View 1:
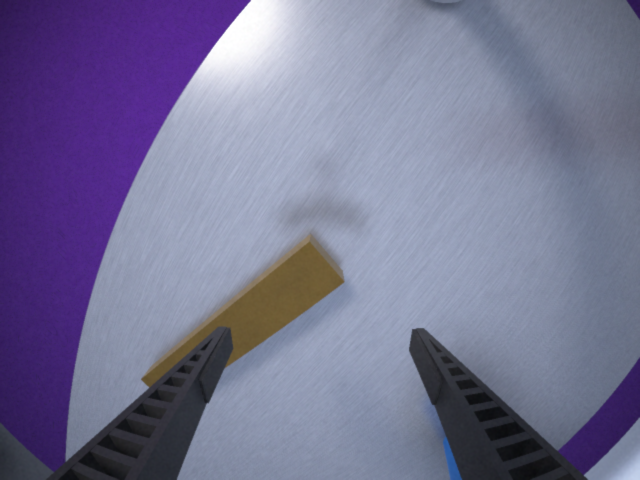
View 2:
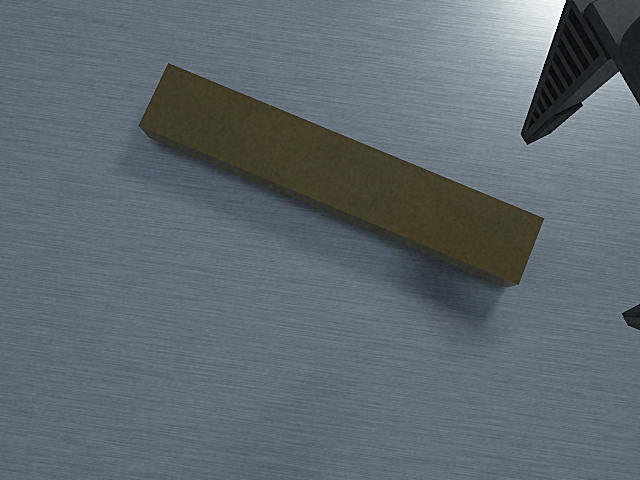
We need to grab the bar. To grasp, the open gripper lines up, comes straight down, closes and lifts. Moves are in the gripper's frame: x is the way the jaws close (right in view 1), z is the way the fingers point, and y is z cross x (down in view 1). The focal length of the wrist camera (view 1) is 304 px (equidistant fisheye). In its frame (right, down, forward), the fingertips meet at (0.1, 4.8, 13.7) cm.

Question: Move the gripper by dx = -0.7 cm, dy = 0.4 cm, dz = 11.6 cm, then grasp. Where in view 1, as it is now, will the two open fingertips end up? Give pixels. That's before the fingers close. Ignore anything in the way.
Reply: (262, 267) and (364, 268)

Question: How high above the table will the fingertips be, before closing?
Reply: 1.4 cm

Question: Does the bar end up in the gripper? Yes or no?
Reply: No
